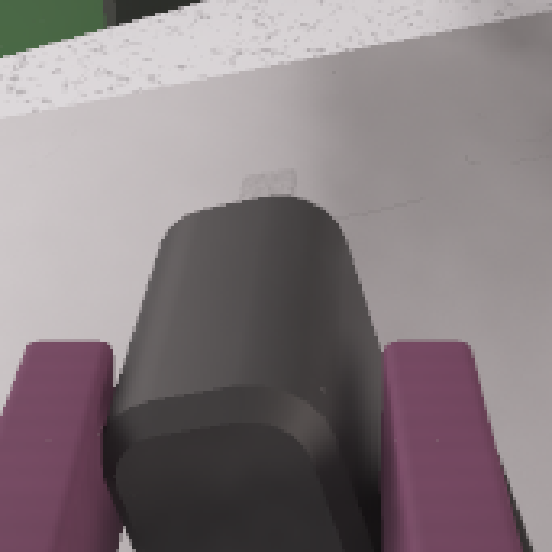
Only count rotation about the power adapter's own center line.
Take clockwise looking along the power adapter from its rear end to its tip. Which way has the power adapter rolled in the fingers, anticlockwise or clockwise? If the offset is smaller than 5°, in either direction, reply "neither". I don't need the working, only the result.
anticlockwise
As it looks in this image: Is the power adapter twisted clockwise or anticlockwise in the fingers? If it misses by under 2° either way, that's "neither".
anticlockwise
